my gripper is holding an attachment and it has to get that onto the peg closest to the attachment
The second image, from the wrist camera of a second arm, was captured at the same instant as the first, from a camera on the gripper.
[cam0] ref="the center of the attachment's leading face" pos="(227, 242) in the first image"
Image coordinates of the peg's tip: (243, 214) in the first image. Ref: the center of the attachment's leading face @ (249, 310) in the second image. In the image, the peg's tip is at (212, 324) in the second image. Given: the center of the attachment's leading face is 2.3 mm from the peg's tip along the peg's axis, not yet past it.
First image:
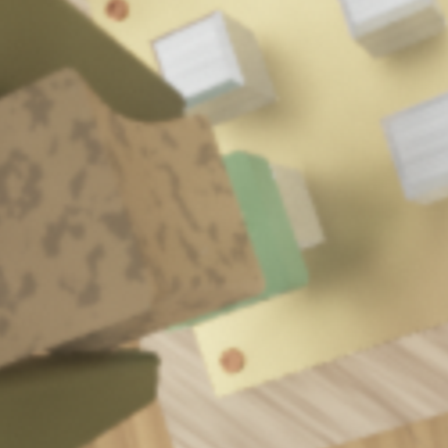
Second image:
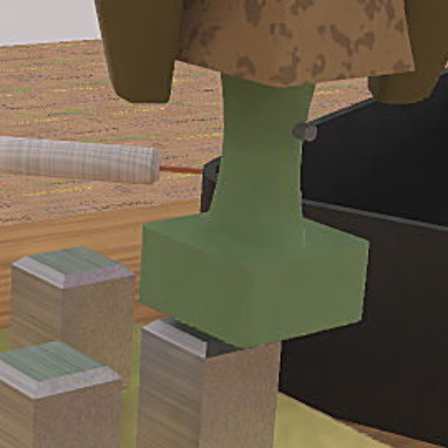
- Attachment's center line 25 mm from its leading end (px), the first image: (163, 241)
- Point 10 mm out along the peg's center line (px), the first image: (221, 212)
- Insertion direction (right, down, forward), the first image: [0.31, -0.03, 0.95]
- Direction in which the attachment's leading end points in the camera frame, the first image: [0.31, -0.03, 0.95]
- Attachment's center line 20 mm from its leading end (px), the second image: (260, 165)
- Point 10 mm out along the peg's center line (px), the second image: (216, 253)
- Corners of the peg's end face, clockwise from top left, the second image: (157, 319), (216, 306), (267, 329), (207, 343)
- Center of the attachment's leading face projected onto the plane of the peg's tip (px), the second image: (247, 326)
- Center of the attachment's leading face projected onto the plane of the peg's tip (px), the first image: (232, 242)
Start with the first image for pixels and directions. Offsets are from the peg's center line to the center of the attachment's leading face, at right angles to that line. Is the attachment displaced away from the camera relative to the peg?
Yes
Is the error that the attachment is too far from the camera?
Yes
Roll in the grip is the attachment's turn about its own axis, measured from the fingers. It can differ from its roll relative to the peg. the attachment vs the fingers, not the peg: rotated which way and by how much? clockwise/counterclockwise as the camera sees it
counterclockwise, 26°
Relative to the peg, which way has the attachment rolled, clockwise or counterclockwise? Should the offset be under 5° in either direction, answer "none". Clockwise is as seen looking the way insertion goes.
none
